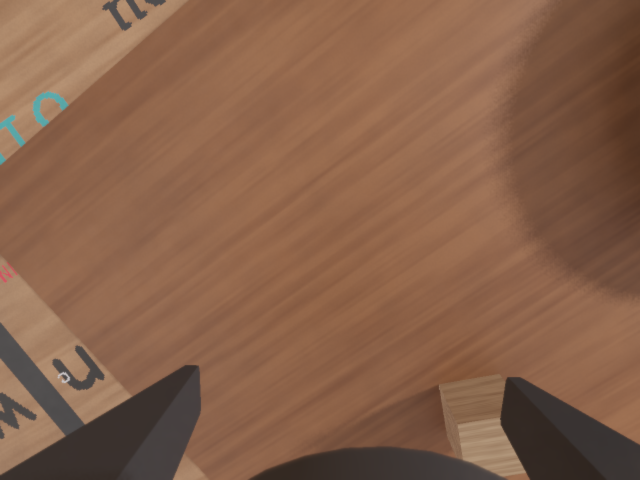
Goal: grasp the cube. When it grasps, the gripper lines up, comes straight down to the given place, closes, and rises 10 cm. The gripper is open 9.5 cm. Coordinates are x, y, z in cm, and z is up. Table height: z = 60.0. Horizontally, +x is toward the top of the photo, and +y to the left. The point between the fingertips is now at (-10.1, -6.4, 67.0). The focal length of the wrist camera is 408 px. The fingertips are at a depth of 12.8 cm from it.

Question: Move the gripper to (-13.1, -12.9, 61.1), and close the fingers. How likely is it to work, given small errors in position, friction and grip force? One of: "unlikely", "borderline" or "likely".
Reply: borderline

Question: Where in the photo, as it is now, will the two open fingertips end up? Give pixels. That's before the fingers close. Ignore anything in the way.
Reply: (381, 374) and (586, 382)

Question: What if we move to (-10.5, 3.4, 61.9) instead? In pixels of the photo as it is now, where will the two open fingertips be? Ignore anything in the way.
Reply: (16, 327) and (229, 335)

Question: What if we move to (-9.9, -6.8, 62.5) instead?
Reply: (242, 323) and (469, 331)
